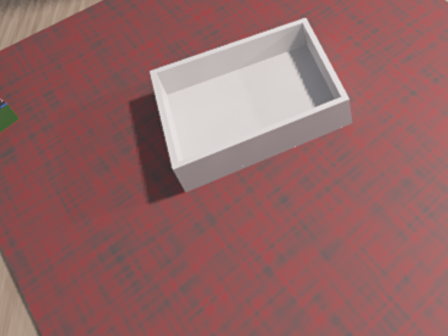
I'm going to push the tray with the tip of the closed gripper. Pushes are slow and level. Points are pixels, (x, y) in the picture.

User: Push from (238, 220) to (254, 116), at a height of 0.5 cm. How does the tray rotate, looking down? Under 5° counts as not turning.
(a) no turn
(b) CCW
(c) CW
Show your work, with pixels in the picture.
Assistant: In the picture, it goes mostly up.
The center of mass is at (252, 101). Projected to the push's height, it's at (253, 105).
The push's line passes through the center of mass.
Pushing up, through the center of mass, slides it with almost no turn.
Answer: a
